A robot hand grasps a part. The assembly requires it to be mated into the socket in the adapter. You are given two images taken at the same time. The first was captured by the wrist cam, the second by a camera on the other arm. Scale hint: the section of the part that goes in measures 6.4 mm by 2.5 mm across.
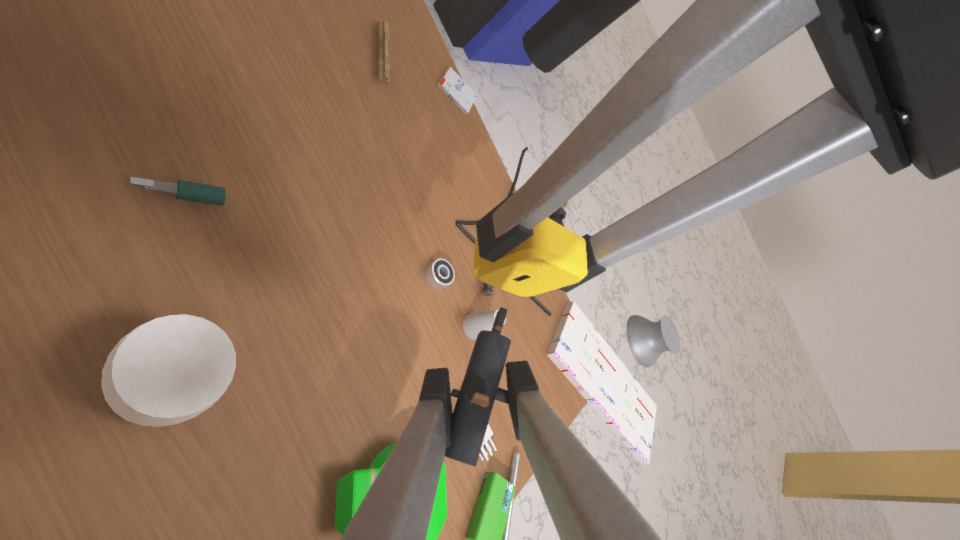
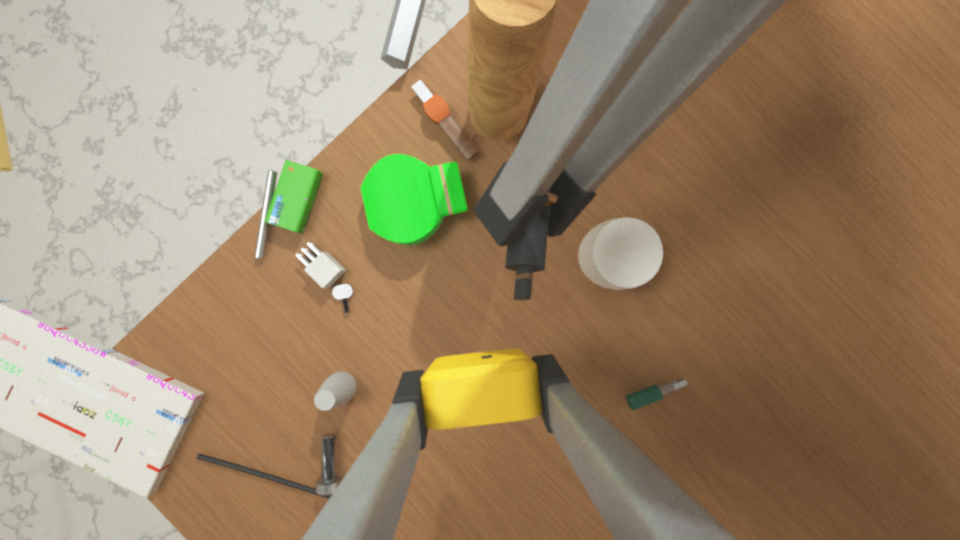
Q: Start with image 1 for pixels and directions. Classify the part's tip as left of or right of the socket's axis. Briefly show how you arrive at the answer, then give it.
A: Leading end at [502, 310], socket at [521, 278]
Gap along the axis ≈ 17.4 mm
Pushed straight in, it lands at [503, 265]
Its miss has a component of 18.2 px left
Scale that way ≈ 2.66 px/mm
Offset = 18.2 / 2.66 = 6.8 mm
So: left
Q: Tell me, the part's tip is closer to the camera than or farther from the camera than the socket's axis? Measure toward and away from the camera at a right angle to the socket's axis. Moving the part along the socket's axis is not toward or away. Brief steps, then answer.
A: Image 1: leading end at [502, 310], socket at [521, 278]
Image 2: leading end at [522, 299], socket at [486, 356]
Let g be the gap along the axis, d the offset away from image 1's camera, and s the offset to the right in image 1
s ≈ -6.9 mm
In image 1 it looks 11.4 mm out along the axis: 0.92 g + 0.38 d + 0.01 s = 11.4
In image 2 it looks 13.5 mm across the axis (right is positive): -0.72 d - 0.7 s = 13.5
Solving: g = 17.4 mm, d = -12.0 mm
So: closer
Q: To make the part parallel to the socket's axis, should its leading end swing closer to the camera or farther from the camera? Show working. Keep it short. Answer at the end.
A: If it were straight, the part would be seen about 72° from end-on
It's seen about 69° from end-on
Its back end leans 72 - 69 = 3° closer to the camera, so its leading end points farther from the camera
So: closer
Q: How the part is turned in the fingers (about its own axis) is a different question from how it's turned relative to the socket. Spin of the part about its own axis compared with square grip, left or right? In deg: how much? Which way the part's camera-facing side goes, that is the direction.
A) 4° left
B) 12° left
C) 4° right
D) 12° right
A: D
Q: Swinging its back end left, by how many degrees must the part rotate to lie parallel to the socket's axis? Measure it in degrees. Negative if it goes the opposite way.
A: -14
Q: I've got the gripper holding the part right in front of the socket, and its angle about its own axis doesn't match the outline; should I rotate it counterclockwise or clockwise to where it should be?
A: Rotate it 31° clockwise.
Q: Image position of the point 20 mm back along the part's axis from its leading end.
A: [485, 365]
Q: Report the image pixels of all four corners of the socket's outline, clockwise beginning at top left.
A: [511, 279], [525, 274], [531, 277], [517, 281]
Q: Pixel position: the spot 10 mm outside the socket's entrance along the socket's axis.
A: [521, 302]
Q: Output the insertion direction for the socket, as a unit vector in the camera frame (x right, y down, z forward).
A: [0.05, -0.92, 0.40]
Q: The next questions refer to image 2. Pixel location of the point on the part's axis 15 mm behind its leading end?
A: [525, 254]
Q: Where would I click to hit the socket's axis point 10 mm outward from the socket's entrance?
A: [483, 326]
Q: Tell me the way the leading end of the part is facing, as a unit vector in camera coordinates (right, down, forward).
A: [-0.10, 0.97, -0.20]
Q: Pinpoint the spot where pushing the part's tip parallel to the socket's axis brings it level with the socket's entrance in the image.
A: [528, 353]
